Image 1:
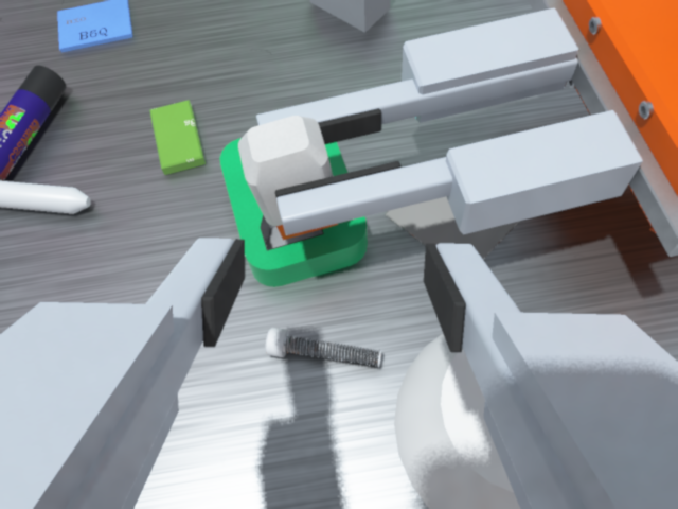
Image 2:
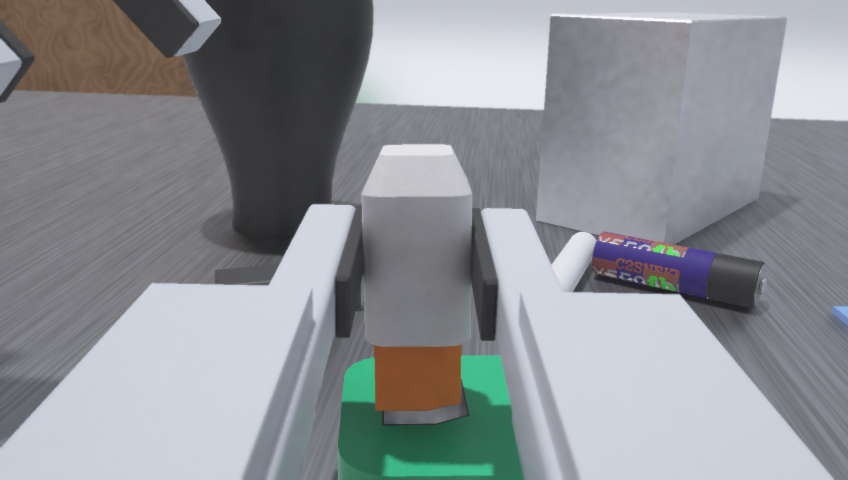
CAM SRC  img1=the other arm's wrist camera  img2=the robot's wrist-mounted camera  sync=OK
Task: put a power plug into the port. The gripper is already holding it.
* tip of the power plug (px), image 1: [305, 213]
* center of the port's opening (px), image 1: [289, 223]
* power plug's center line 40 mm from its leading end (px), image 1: [280, 146]
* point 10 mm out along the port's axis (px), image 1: [285, 207]
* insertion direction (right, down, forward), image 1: [0.05, 0.44, 0.89]
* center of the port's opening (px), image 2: [423, 396]
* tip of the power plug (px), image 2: [418, 388]
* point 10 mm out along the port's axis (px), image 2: [425, 349]
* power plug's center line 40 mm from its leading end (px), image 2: [417, 172]
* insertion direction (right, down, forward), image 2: [-0.02, 0.95, 0.31]
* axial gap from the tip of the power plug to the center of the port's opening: 5.1 mm
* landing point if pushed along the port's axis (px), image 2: [418, 412]
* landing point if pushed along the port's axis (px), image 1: [307, 221]
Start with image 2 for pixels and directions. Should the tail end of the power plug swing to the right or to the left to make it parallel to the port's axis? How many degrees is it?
right, 2°
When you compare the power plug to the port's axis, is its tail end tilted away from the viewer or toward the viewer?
away
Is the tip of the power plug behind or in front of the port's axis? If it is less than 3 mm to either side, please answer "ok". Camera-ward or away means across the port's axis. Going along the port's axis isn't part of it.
in front
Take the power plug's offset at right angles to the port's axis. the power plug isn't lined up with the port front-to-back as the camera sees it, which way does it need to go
back, away from the camera
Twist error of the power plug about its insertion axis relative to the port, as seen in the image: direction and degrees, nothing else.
clockwise 3°
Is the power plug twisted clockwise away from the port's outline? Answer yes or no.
Yes
